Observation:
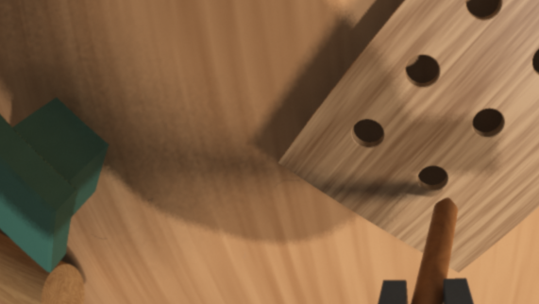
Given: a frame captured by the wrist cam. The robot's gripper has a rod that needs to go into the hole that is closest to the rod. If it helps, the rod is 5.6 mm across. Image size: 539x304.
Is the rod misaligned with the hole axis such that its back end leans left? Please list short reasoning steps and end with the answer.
Leading end at [447, 200]
20 mm back along its center line: [435, 261]
If it were straight, that would be at [454, 261]
The difference has a component of 18.4 px left
At about 5.09 px/mm, that's 18.4 / 5.09 = 3.6 mm
Its back end leans asin(3.6 / 20) = 10° that way, so its leading end points right
Answer: Yes
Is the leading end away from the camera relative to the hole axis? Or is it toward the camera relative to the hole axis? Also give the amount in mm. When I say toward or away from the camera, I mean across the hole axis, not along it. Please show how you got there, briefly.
Leading end at [447, 200], hole at [432, 178]
Gap along the axis ≈ 4.1 mm
Pushed straight in, it lands at [446, 190]
Its miss has a component of 13.2 px away from the camera
Scale that way ≈ 3.36 px/mm
Offset = 13.2 / 3.36 = 3.9 mm
Answer: 3.9 mm away
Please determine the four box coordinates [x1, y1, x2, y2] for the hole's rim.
[417, 166, 447, 190]
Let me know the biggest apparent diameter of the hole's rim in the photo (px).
30
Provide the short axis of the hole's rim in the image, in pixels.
25
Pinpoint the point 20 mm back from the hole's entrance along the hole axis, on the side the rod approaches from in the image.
[436, 235]
